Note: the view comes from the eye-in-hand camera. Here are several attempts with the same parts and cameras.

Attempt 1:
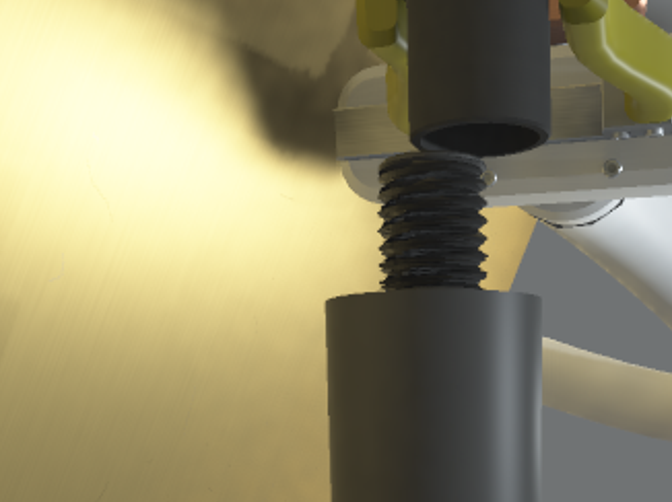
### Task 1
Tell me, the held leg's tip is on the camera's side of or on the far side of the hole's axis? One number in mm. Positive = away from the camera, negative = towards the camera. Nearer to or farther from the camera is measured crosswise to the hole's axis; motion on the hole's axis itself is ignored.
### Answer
+2.0
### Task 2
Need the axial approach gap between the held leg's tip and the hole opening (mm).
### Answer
2.6 mm

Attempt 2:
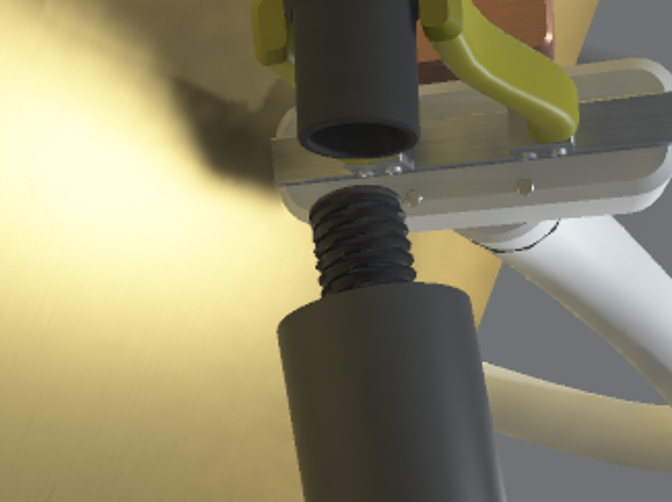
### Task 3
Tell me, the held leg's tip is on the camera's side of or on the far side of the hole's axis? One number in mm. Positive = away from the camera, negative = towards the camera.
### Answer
+1.3
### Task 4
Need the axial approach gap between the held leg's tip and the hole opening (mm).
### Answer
10.3 mm

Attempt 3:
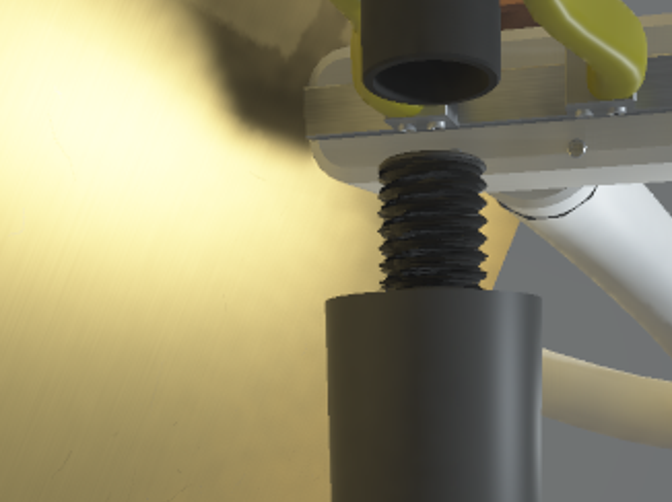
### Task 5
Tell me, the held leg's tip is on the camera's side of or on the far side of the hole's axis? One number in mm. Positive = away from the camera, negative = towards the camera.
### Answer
0.0
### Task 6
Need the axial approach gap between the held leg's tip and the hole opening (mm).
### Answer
11.6 mm

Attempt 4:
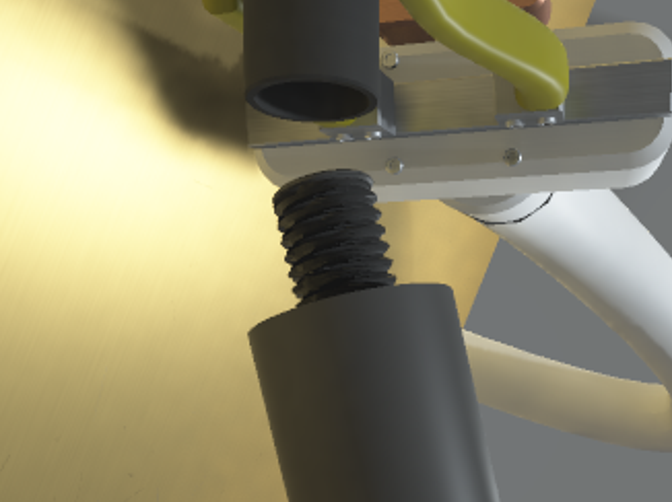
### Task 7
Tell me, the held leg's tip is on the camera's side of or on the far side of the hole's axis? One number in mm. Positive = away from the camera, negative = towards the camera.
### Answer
+2.3
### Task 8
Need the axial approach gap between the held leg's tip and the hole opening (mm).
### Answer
12.2 mm

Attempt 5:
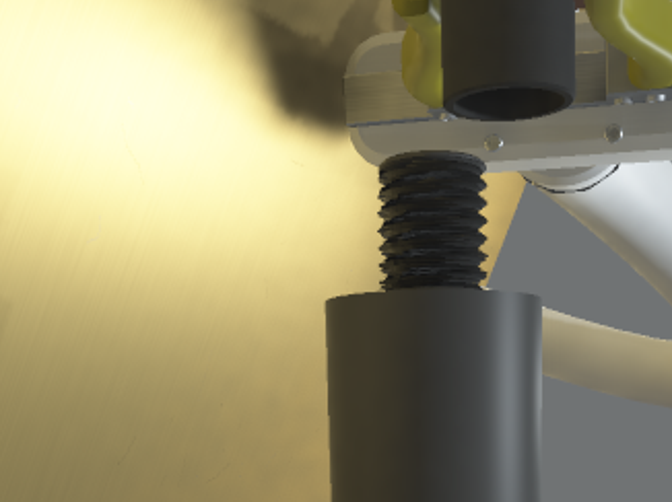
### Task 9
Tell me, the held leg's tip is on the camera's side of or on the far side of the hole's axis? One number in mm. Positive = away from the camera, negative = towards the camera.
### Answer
-7.5
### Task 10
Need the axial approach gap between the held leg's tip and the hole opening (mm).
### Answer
10.0 mm

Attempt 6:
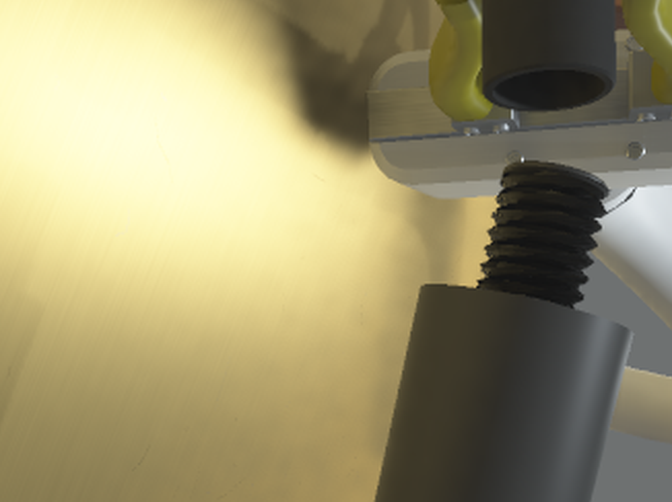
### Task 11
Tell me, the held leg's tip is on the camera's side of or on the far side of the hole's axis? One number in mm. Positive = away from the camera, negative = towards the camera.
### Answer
-5.9
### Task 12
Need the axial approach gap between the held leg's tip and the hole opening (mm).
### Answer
14.7 mm

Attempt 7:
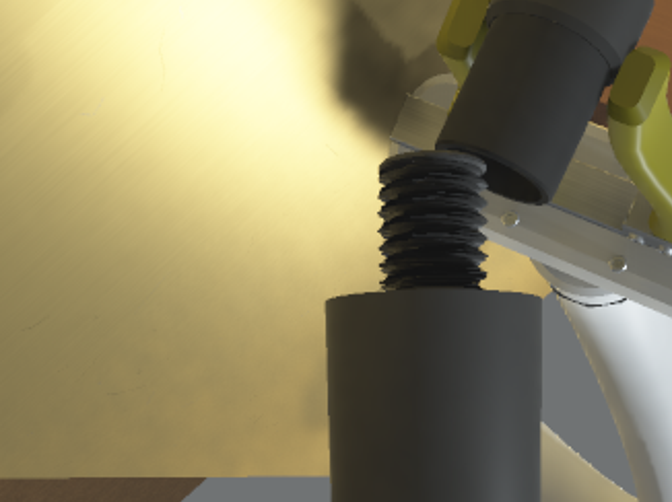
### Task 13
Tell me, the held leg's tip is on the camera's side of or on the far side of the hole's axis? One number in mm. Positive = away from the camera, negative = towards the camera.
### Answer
-7.8
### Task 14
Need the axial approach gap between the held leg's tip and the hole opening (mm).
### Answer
4.4 mm

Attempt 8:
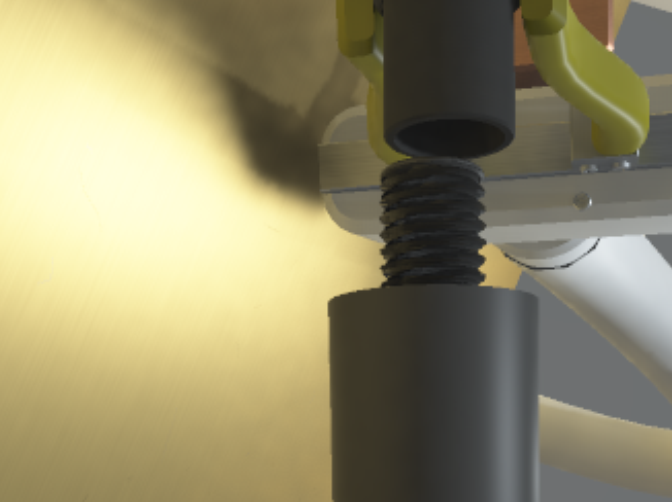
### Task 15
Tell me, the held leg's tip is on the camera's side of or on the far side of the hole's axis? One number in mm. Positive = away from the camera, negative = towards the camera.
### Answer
-1.6
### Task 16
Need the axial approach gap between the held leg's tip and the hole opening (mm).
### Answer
5.4 mm
